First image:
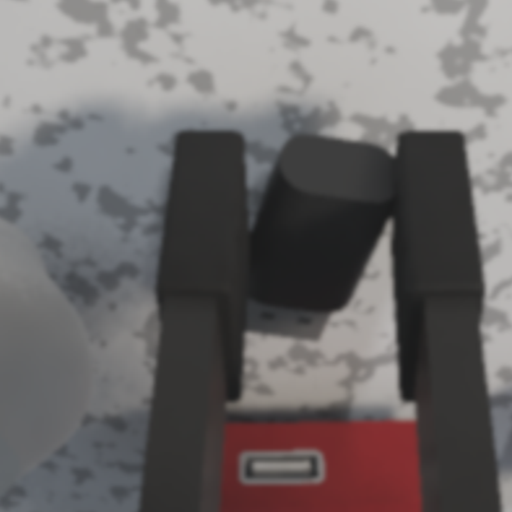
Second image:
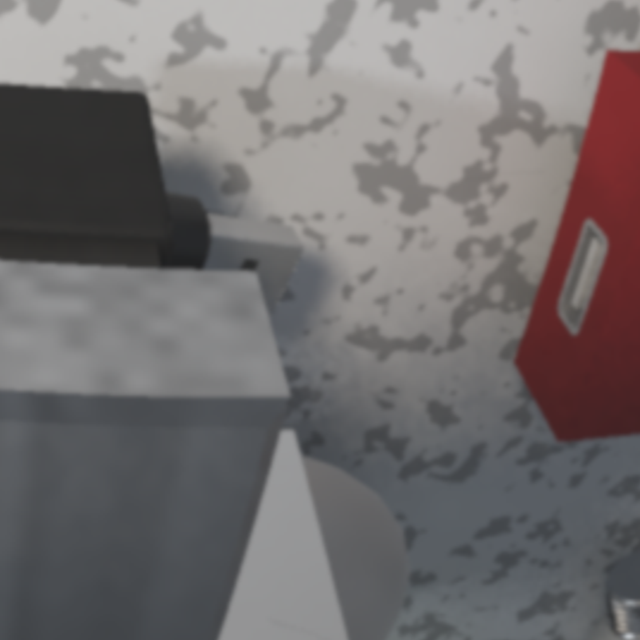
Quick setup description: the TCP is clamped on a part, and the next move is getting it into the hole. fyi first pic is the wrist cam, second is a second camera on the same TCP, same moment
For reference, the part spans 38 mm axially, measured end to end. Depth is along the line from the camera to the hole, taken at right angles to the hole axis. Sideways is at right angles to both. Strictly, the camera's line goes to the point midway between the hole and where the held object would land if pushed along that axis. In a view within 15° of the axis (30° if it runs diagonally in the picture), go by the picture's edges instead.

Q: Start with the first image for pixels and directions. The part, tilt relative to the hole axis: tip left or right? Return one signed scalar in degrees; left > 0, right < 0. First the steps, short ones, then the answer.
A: Tip at (279, 324)
30 mm back along its center line: (325, 207)
If it were straight, that would be at (277, 174)
The difference has a component of 47.1 px right
At about 7.92 px/mm, that's 47.1 / 7.92 = 5.9 mm
Its back end leans asin(5.9 / 30) = 11° that way, so its tip points left
=> 11

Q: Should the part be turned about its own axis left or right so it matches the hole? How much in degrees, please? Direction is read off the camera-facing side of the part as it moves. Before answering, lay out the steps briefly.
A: Across its tip, its midline runs from (238, 318) to (319, 329)
Matched to the hole, that would run from (238, 320) to (319, 328)
So it's rolled about 2° left
=> right, 2 degrees

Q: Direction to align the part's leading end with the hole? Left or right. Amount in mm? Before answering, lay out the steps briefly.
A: Tip at (279, 324), hole at (281, 467)
Gap along the axis ≈ 38.8 mm
Pushed straight in, it lands at (281, 468)
Its miss has a component of 0.3 px left
Scale that way ≈ 5.97 px/mm
Offset = 0.3 / 5.97 = 0.1 mm
=> right, 0.1 mm

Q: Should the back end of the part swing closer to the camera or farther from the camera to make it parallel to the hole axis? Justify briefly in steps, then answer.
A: Tip at (279, 324)
30 mm back along its center line: (325, 207)
If it were straight, that would be at (277, 174)
The difference has a component of 27.3 px closer to the camera
At about 5.41 px/mm, that's 27.3 / 5.41 = 5.0 mm
Its back end leans asin(5.0 / 30) = 10° that way, so its tip points farther from the camera
=> farther
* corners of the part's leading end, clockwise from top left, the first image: (239, 305), (320, 316), (319, 343), (237, 332)
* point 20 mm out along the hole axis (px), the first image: (280, 399)
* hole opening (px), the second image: (582, 277)
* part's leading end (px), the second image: (279, 278)
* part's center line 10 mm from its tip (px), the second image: (199, 268)
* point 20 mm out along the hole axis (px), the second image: (434, 280)
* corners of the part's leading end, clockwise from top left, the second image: (293, 224), (306, 247), (265, 331), (253, 307)
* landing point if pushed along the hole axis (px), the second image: (582, 278)

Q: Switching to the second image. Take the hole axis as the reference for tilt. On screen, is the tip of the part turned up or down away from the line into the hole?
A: down

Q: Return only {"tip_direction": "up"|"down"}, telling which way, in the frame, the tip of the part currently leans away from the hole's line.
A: {"tip_direction": "down"}
